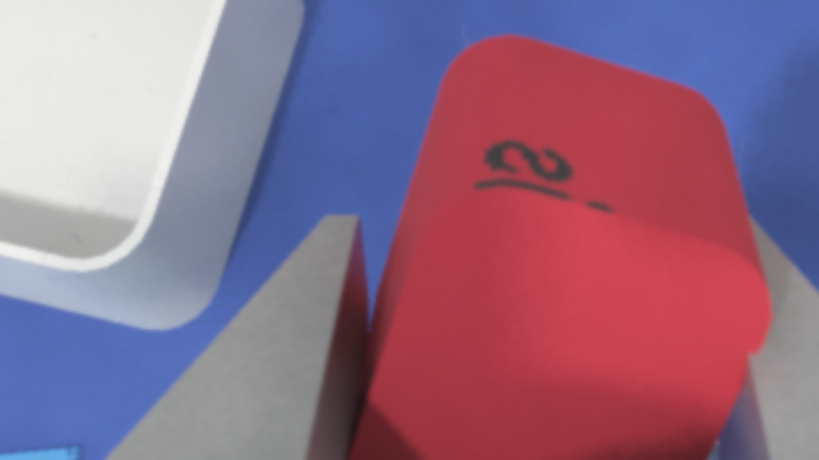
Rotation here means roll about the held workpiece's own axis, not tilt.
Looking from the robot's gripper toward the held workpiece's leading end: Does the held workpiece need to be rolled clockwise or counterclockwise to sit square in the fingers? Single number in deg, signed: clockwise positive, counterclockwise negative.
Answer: -18
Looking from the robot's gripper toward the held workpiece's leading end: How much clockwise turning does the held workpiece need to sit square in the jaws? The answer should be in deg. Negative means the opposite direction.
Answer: -18
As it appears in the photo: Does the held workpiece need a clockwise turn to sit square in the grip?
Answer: No
